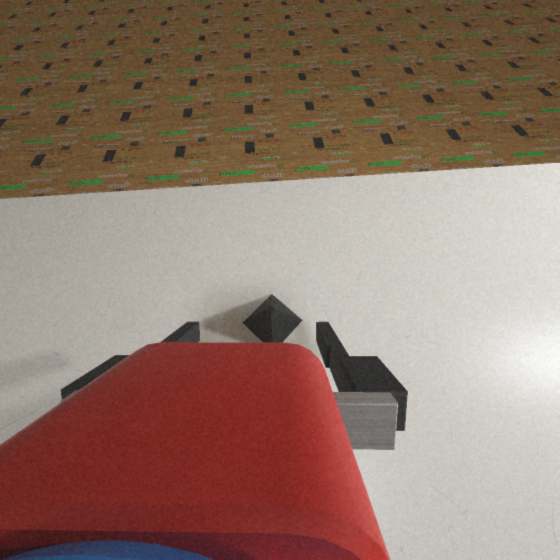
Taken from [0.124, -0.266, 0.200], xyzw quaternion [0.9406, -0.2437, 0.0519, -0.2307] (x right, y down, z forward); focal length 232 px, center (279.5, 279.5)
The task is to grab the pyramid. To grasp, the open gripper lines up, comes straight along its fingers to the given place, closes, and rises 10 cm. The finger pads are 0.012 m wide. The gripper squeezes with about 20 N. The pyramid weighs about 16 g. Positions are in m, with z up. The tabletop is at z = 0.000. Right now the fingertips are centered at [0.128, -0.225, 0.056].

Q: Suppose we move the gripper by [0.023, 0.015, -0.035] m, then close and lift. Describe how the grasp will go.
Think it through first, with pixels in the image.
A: Open fingertips: [234, 312] and [323, 312]
Their height above the table: 0.020 m
Way in: clear.
The fingers overlap it by 0.012 m from their tips.
They meet a corner or a slope.
That's too steep for friction to hold.
Answer: It slips out of the fingers as they lift.
